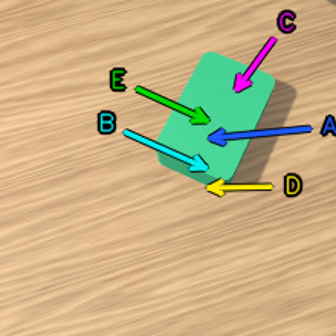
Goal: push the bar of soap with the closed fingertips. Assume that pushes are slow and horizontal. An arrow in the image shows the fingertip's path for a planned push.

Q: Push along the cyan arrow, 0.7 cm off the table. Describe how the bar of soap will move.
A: It slides, and turns counterclockwise by about 35° (seen from above).
